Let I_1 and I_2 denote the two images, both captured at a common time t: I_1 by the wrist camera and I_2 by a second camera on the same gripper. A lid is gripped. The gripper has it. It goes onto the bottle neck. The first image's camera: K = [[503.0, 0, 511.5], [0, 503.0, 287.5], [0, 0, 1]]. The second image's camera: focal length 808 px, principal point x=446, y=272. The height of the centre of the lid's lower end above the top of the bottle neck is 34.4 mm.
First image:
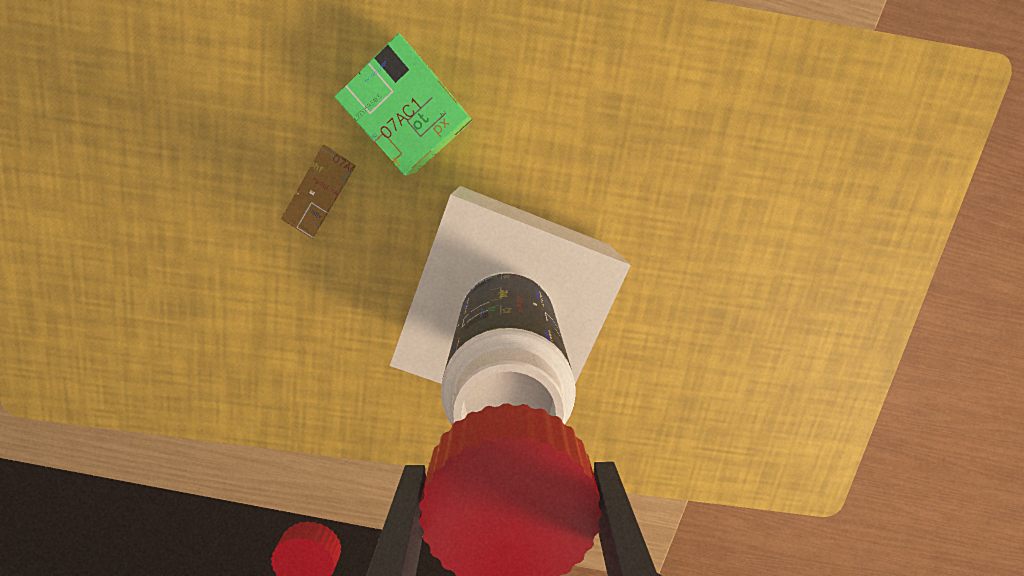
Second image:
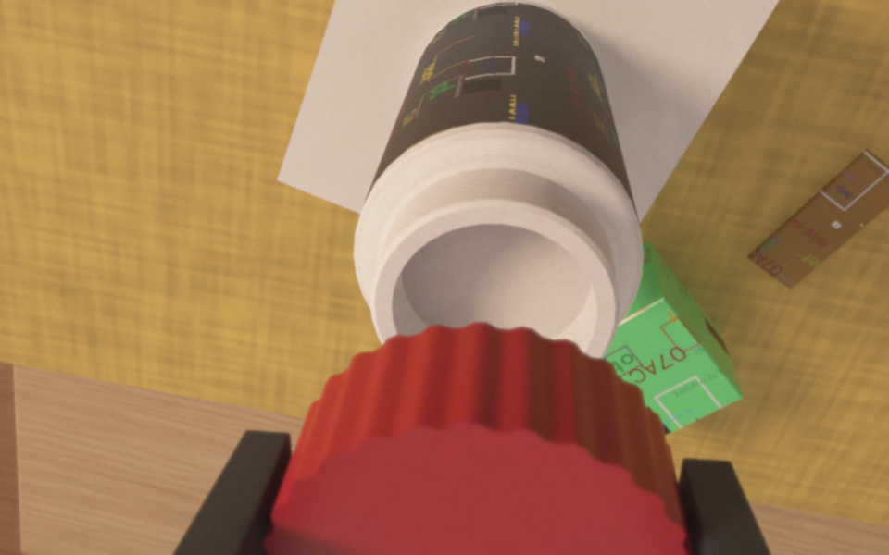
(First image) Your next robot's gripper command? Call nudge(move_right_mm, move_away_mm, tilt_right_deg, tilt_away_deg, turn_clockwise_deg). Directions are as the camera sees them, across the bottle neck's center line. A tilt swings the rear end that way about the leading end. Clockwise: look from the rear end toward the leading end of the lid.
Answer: nudge(0.0, 0.4, 0, 0, 0)
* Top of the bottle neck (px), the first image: x=508, y=414
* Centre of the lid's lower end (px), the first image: x=509, y=476
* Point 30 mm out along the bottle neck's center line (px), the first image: x=509, y=467
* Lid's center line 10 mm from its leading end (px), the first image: x=510, y=500
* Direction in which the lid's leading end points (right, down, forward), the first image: [-0.01, -0.27, 0.96]
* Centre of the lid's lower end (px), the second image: x=482, y=473
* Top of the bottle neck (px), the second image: x=493, y=314
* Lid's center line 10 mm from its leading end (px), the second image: x=478, y=537
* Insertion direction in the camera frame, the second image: [0.09, -0.52, 0.85]
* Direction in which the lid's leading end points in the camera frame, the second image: [0.09, -0.52, 0.85]
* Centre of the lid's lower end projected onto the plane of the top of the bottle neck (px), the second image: x=492, y=316
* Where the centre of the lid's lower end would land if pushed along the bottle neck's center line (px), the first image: x=508, y=413
